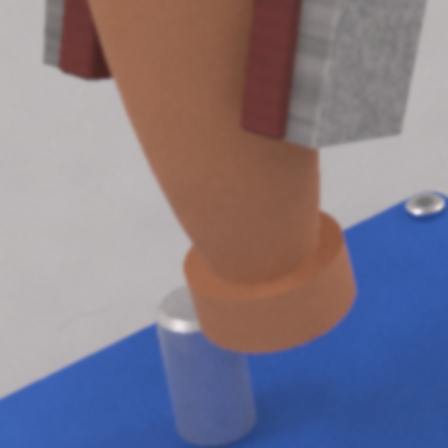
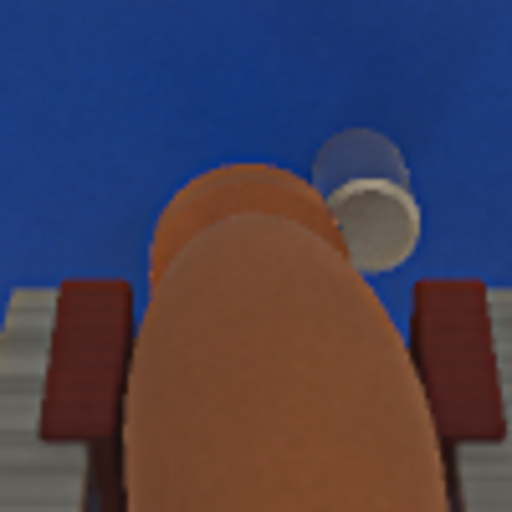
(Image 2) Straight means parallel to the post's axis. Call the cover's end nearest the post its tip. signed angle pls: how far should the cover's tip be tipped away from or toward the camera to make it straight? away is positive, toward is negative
-4°

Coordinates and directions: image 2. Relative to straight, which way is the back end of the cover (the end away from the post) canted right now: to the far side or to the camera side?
Camera side

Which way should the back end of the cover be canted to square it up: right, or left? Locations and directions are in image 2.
It should be canted left.

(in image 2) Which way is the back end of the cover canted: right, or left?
It's canted right.

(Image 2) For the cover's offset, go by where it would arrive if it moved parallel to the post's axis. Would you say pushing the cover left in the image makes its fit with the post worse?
Yes

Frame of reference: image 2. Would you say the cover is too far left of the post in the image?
Yes

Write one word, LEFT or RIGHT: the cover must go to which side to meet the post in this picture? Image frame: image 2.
RIGHT

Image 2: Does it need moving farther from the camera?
No.
